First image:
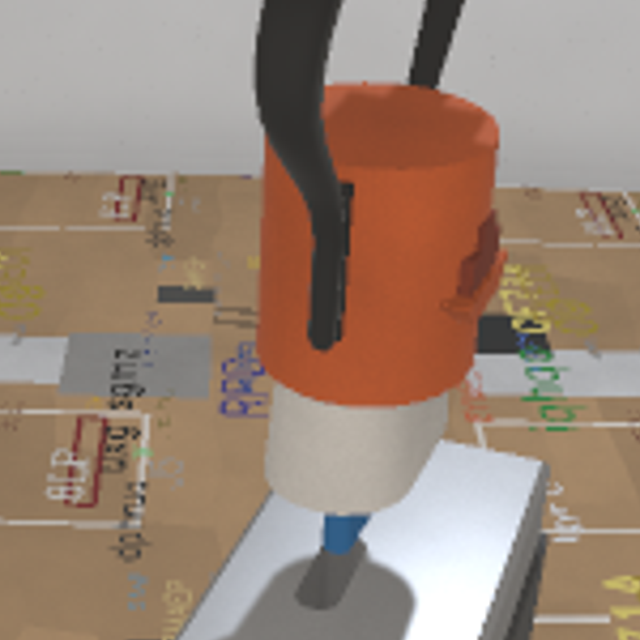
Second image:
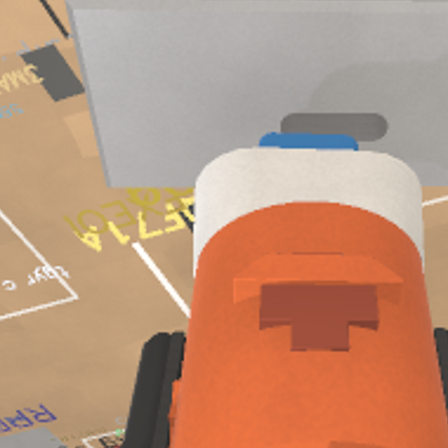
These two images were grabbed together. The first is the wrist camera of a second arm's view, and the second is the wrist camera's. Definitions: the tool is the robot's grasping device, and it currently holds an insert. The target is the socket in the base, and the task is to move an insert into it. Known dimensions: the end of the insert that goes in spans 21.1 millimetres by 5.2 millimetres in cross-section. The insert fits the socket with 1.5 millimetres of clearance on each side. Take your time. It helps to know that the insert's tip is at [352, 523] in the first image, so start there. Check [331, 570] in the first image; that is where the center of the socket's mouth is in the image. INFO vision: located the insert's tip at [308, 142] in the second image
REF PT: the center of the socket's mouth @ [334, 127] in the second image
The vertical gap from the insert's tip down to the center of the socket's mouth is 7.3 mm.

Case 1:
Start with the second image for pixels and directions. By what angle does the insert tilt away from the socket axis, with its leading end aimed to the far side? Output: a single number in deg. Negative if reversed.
0

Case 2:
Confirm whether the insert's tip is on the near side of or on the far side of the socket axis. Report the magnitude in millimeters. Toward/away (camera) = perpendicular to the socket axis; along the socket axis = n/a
1.8 mm to the near side

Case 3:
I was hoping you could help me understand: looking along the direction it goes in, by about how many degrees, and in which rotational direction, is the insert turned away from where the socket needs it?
3° clockwise

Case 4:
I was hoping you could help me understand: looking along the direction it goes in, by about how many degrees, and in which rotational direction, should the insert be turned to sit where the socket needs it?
3° counterclockwise
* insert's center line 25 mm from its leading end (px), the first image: [361, 405]
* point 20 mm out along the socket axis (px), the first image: [338, 478]
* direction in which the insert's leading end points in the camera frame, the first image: [-0.06, 0.87, 0.48]
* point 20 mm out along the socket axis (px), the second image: [336, 189]
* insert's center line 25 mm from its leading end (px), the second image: [309, 228]
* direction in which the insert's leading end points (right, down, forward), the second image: [-0.06, -0.62, 0.79]
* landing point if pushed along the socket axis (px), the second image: [308, 121]
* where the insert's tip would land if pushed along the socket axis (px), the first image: [349, 555]

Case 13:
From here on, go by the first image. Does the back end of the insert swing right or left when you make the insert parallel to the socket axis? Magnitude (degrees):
0°
